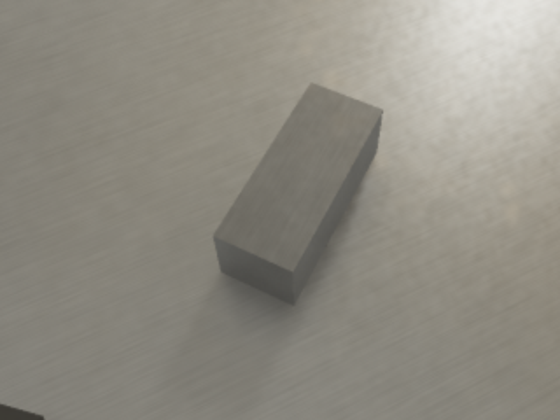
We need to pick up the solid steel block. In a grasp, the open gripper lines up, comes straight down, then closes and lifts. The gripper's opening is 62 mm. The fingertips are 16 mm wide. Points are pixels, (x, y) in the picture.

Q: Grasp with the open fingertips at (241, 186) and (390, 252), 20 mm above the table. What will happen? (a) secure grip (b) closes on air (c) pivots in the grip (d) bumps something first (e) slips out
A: a
